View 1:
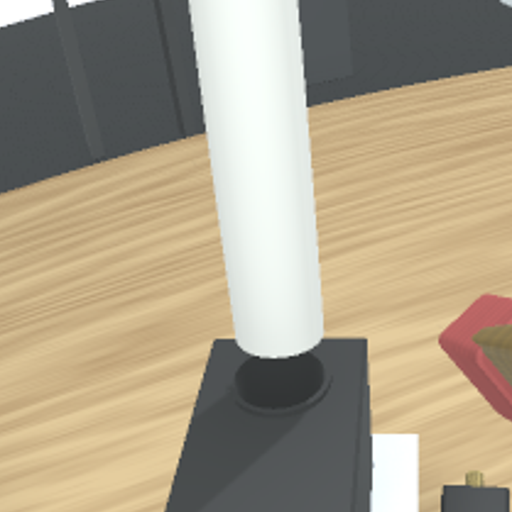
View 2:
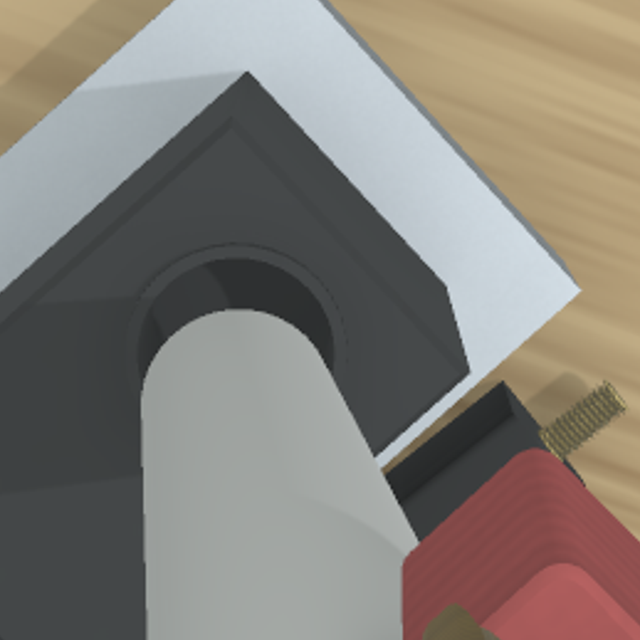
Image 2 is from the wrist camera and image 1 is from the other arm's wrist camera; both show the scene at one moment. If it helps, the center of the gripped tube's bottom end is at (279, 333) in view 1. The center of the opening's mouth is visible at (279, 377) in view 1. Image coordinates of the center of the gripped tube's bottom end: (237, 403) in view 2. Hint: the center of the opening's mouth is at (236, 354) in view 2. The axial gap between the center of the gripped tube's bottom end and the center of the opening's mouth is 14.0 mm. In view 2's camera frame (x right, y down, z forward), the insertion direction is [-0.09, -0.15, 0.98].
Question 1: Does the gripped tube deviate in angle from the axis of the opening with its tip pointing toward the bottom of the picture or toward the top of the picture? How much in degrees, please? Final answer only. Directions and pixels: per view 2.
Down, 4°
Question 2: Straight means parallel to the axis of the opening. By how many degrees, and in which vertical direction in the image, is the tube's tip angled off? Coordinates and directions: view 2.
4° down
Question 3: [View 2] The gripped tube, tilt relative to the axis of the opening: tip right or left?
Left
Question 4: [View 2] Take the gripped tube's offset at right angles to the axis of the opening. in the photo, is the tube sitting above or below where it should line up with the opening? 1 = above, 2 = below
2
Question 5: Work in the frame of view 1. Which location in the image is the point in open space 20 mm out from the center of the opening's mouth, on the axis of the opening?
(268, 310)
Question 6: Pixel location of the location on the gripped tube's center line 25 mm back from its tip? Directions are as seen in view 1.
(268, 232)
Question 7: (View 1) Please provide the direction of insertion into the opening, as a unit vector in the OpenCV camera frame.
[0.12, 0.74, 0.67]
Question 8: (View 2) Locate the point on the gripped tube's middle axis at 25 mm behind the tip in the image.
(251, 455)
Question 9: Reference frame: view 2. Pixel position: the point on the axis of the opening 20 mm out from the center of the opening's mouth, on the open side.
(228, 400)
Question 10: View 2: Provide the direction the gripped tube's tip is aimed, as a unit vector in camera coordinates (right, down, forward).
[-0.18, -0.09, 0.98]
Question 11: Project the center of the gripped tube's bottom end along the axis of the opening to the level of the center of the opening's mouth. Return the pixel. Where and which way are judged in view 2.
(242, 370)
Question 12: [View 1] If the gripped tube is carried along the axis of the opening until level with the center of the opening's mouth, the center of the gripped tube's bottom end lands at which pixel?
(286, 379)
